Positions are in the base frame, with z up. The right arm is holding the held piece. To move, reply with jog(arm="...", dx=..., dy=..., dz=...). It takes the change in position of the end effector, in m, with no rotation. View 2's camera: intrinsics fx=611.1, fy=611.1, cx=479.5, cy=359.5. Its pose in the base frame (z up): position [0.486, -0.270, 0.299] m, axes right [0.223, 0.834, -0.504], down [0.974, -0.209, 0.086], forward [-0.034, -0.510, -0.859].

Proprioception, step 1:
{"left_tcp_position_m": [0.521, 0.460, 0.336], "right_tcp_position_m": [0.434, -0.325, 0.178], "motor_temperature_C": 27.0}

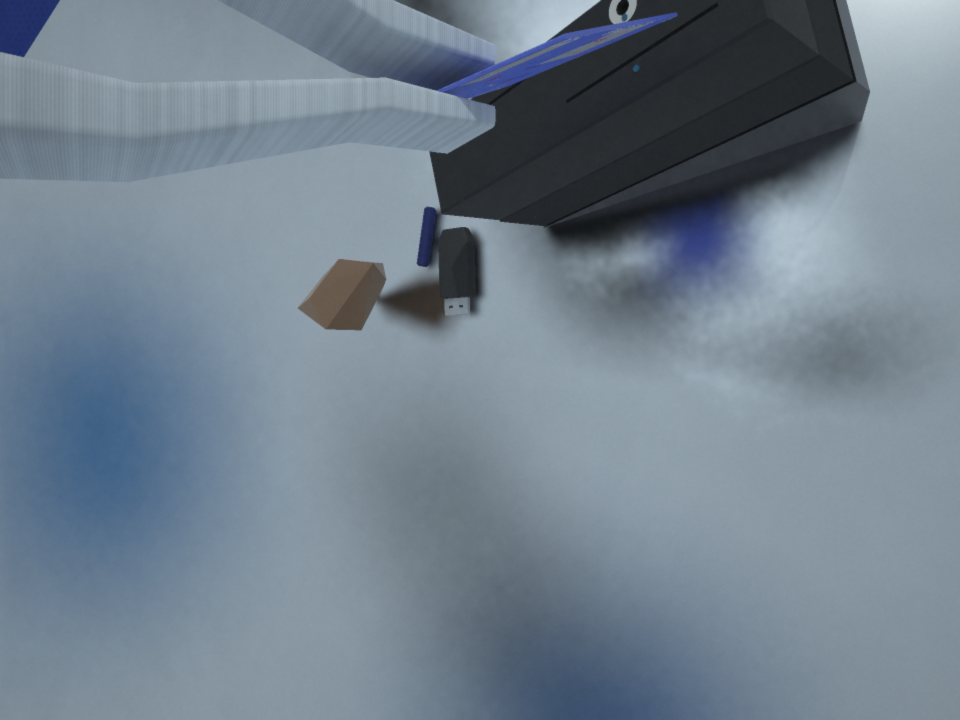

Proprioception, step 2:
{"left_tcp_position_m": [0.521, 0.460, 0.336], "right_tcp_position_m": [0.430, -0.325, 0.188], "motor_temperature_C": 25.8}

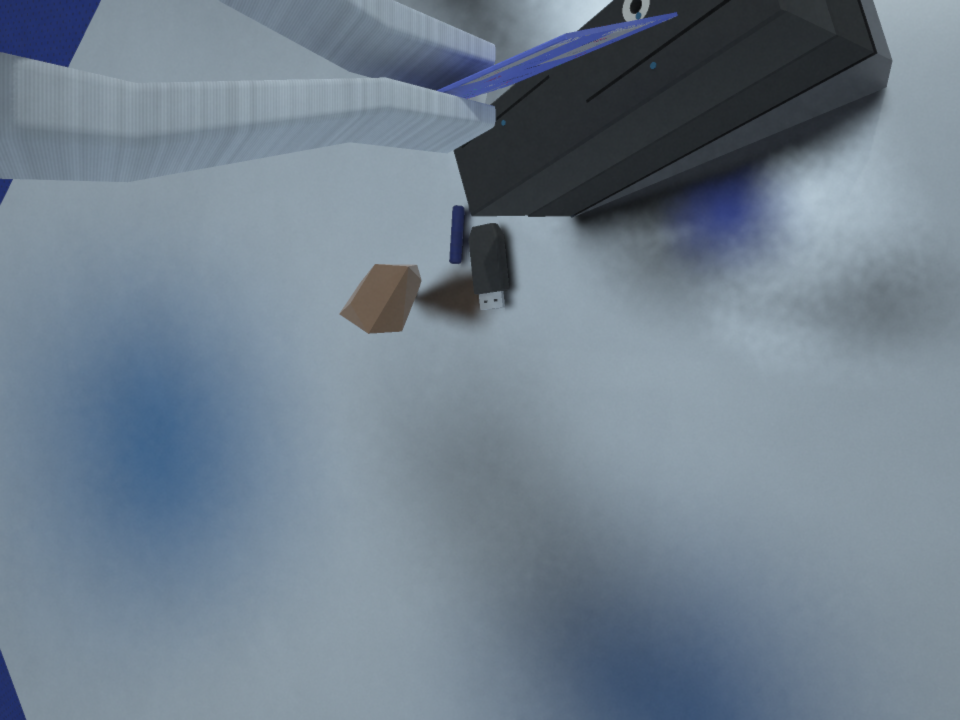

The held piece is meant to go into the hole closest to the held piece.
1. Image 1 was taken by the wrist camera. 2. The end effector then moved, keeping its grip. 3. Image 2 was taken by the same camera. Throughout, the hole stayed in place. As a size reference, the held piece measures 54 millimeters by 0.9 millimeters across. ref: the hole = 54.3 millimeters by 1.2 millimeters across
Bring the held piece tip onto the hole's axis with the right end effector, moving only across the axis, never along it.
jog(arm="right", dx=0.000, dy=0.005, dz=0.002)

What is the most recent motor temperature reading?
25.8 C
